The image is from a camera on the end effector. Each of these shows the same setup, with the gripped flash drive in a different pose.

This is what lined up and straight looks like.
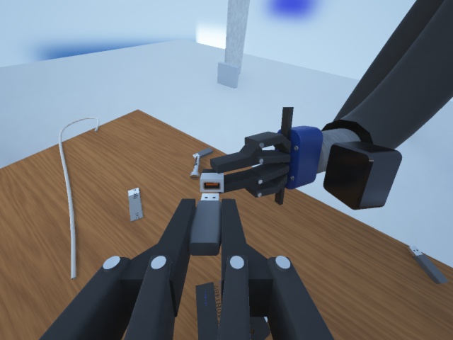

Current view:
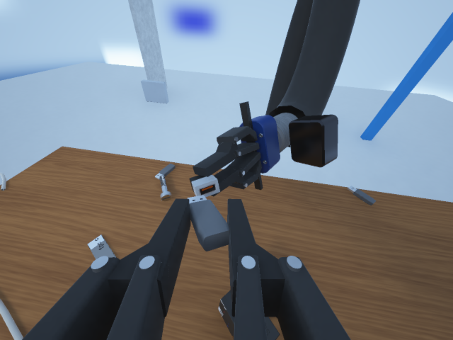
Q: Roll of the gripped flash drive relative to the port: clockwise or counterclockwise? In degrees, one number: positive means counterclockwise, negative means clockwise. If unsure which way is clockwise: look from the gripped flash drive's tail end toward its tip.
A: -11
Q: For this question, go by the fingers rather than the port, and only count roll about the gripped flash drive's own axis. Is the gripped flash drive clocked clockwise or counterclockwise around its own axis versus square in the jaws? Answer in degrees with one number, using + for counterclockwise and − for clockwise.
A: 1
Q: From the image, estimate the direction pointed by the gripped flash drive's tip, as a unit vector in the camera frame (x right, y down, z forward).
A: [-0.38, -0.21, 0.90]

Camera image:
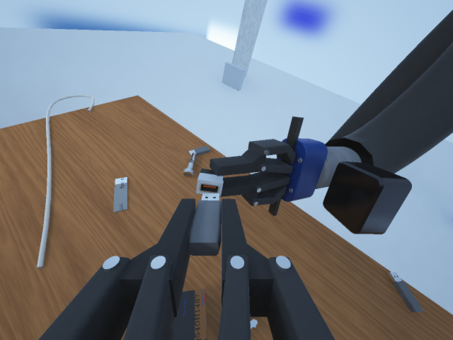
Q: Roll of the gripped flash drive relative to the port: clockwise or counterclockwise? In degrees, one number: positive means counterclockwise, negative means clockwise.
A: 9
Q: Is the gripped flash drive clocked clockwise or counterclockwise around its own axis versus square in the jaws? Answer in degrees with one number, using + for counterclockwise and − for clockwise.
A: 0
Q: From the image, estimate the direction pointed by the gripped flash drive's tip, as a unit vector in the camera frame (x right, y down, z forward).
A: [0.00, -0.33, 0.95]

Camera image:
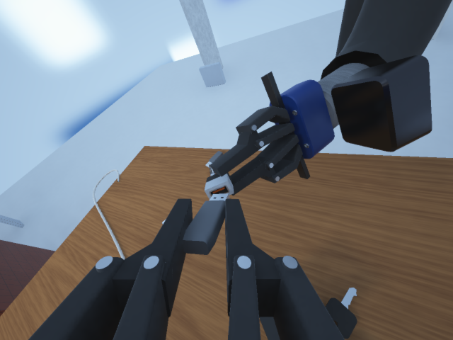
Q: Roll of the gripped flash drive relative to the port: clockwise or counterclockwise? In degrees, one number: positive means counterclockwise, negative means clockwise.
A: -13
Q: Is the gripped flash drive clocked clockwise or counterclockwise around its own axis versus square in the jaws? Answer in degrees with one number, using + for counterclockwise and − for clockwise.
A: 13
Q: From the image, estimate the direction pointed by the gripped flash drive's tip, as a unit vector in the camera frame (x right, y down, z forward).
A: [0.26, -0.32, 0.91]
